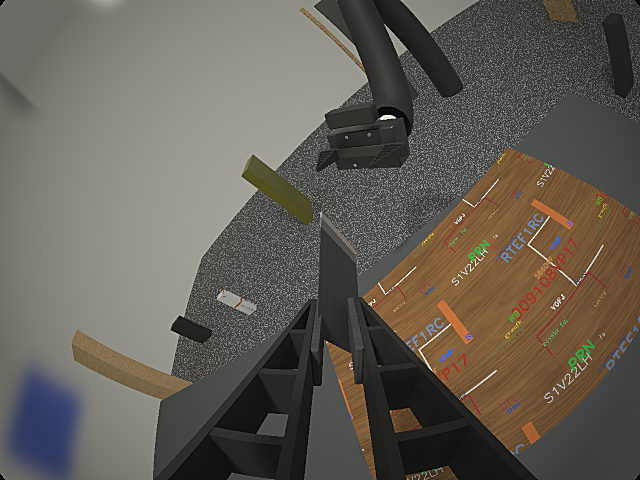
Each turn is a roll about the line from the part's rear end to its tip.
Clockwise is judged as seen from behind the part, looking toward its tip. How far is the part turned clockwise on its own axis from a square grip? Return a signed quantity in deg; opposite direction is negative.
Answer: -32

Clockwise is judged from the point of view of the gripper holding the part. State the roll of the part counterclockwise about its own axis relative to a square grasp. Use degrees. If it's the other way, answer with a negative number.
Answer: 32

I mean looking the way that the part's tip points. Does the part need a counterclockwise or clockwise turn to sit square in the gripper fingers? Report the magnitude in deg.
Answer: 32° clockwise

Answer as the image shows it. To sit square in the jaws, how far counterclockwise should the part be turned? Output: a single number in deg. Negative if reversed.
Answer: -32
